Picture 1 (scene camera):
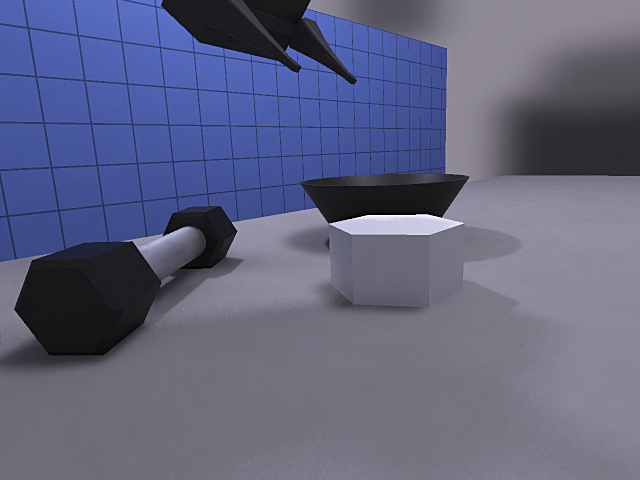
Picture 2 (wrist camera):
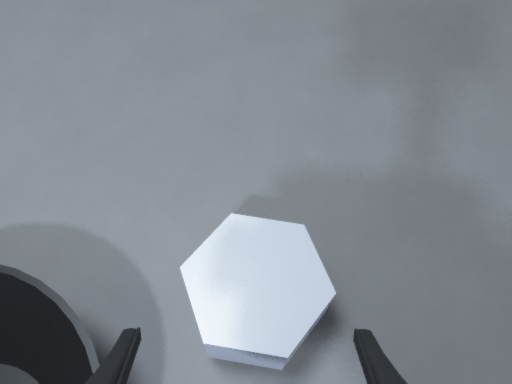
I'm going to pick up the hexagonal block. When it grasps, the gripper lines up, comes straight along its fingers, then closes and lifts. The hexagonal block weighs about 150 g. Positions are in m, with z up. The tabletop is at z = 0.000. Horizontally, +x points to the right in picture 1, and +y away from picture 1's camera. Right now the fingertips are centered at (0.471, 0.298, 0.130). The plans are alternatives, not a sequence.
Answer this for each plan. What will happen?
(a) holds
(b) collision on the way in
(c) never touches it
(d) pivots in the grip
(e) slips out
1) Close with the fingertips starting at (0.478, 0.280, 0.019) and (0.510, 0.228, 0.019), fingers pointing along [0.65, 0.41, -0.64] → b
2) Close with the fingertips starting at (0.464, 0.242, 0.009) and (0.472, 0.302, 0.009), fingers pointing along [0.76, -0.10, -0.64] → e
